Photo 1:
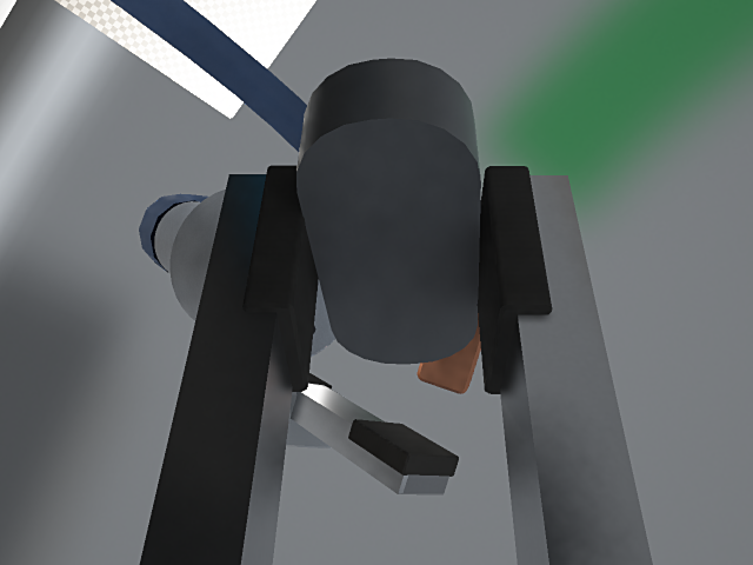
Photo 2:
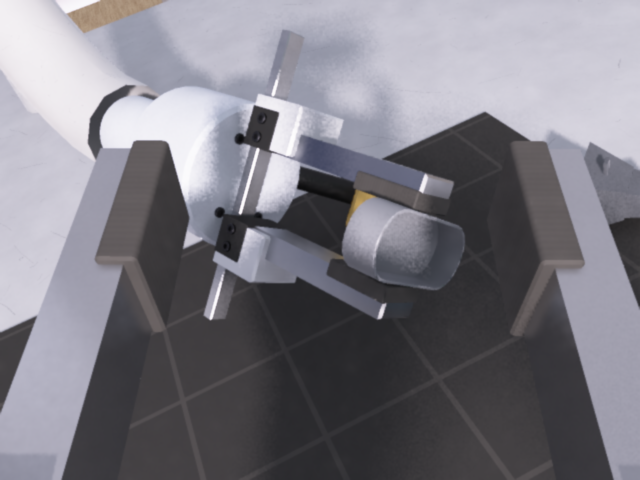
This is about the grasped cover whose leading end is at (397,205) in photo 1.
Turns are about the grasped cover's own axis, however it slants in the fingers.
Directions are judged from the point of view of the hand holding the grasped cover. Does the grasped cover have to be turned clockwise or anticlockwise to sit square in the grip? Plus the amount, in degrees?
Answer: 5° clockwise

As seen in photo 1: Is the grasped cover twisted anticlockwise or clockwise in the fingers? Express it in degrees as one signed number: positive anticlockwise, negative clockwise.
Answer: +5

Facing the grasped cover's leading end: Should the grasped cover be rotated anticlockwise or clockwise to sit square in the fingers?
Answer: anticlockwise
